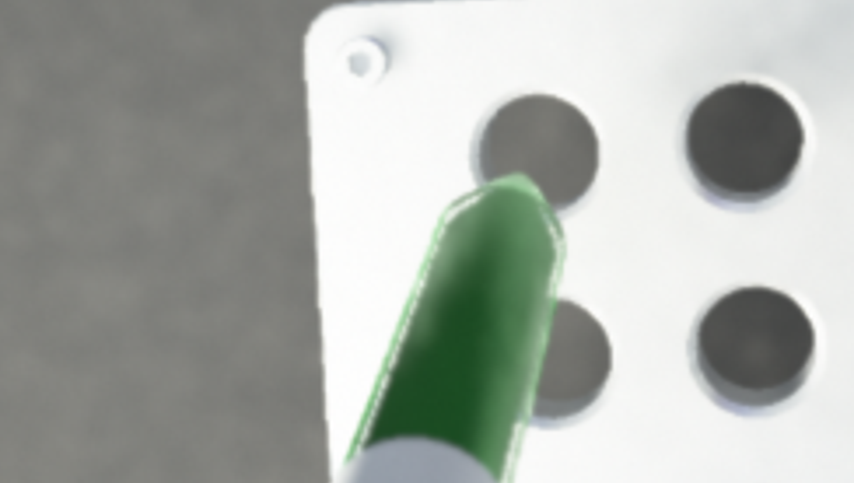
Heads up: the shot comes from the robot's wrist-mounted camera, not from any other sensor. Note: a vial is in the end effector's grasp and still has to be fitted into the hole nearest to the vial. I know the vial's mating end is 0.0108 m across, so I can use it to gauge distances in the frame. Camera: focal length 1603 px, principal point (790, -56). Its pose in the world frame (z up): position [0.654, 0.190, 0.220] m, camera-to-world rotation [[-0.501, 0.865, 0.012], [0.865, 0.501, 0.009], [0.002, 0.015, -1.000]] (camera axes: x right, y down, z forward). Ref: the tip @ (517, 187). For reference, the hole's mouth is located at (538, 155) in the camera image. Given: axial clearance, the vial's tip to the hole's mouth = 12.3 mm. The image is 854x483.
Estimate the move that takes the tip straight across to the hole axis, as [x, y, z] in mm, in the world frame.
[-0.7, -0.6, 0.0]

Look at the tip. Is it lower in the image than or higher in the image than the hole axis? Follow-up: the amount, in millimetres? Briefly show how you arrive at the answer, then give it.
Tip at (517, 187), hole at (538, 155)
Gap along the axis ≈ 12.3 mm
Pushed straight in, it lands at (540, 165)
Its miss has a component of 9.8 px down in the image
Scale that way ≈ 10.81 px/mm
Offset = 9.8 / 10.81 = 0.9 mm
So: lower, 0.9 mm

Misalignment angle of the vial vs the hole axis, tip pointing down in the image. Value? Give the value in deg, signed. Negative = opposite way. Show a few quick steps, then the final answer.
Tip at (517, 187)
30 mm back along its center line: (451, 403)
If it were straight, that would be at (441, 263)
The difference has a component of 146.7 px down in the image
At about 14.98 px/mm, that's 146.7 / 14.98 = 9.8 mm
Its rear end leans asin(9.8 / 30) = 19° that way, so its tip points up in the image
So: -19

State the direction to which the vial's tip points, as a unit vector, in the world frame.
[-0.28, -0.17, -0.95]
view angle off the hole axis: 12°
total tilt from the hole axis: 19°
